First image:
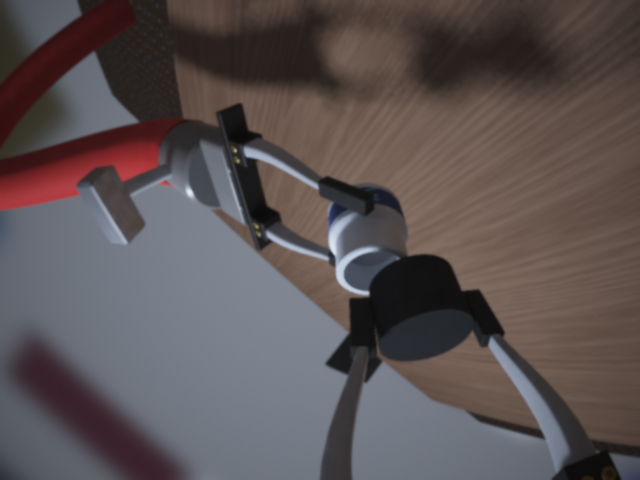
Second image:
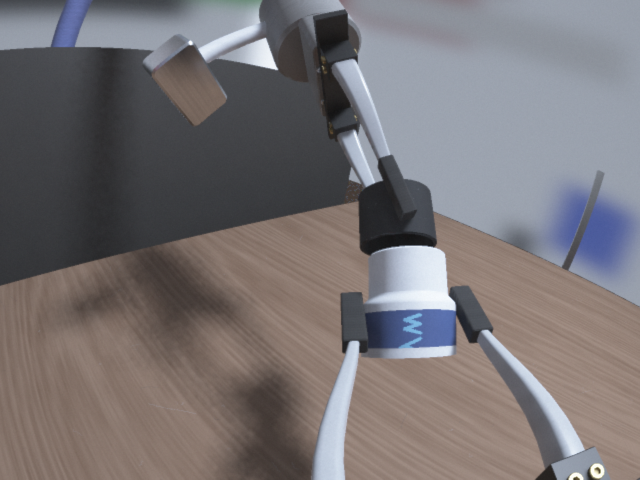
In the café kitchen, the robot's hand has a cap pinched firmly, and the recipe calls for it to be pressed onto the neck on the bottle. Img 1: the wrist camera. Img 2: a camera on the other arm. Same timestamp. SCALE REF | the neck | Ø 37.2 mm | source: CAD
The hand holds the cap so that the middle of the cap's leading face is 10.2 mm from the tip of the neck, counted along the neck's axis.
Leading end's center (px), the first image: (411, 284)
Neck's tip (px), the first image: (373, 272)
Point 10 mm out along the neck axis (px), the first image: (376, 288)
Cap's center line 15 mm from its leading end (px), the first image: (419, 310)
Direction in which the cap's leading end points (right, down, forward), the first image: [-0.05, -0.67, 0.74]
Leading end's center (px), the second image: (398, 246)
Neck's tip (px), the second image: (406, 256)
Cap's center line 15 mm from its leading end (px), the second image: (396, 221)
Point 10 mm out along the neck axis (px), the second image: (405, 237)
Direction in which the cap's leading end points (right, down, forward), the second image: [-0.02, 0.93, -0.36]
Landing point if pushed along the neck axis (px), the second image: (399, 265)
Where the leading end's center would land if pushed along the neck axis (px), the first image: (408, 269)
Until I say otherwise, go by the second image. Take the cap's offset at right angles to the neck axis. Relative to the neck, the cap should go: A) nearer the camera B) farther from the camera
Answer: A
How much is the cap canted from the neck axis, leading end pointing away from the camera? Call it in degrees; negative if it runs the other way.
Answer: -3
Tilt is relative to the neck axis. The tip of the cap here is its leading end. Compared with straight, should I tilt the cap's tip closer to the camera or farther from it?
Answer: Farther from the camera.
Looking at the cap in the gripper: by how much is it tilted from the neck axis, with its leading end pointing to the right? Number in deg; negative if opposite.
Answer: +1
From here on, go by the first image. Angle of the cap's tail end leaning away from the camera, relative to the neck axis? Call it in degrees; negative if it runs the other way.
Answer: 0
